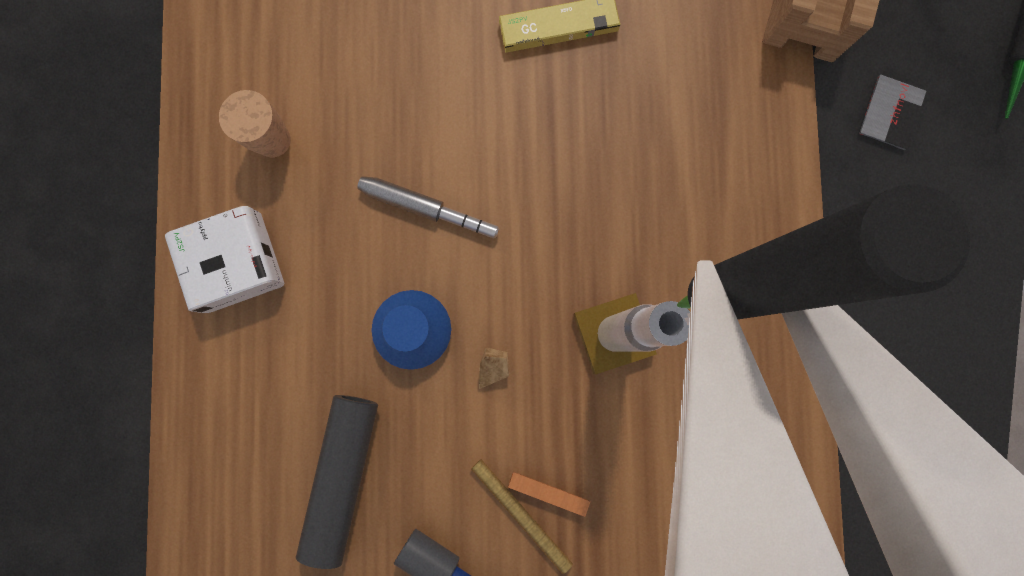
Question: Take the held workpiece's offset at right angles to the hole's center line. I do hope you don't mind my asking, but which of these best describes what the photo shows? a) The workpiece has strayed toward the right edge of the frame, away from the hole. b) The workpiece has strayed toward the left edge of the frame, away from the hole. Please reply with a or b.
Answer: b
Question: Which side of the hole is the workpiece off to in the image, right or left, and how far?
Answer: Left, 6 mm
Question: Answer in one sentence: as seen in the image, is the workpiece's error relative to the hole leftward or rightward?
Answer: Its error is leftward.
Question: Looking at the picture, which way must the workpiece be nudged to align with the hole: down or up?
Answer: Down
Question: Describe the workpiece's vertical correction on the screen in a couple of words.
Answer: Move it down
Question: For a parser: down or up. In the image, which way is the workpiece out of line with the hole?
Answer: up
